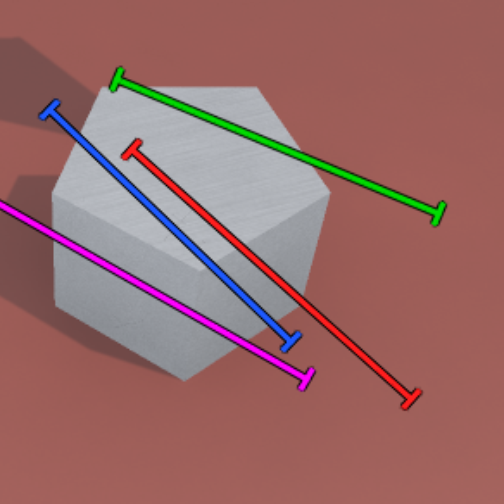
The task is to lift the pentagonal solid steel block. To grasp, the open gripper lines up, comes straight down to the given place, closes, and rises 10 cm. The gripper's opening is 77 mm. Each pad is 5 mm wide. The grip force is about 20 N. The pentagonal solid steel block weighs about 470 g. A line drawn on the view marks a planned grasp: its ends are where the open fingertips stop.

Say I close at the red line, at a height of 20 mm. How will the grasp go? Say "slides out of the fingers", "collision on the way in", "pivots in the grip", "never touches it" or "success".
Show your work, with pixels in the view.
Open fingertips: (131, 149) and (411, 399)
Way in: a finger hits the pentagonal solid steel block at (122, 102).
Answer: collision on the way in
